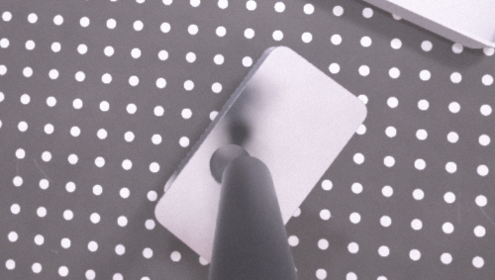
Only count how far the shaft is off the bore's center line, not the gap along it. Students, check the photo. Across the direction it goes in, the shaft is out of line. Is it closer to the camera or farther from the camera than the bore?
Closer

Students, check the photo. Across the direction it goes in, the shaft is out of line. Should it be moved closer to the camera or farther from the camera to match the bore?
Farther

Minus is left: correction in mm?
-8 mm

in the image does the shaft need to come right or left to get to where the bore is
left

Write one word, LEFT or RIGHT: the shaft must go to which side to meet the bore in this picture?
LEFT

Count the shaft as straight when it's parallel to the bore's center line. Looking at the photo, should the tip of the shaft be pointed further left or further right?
It should be pointed further left.
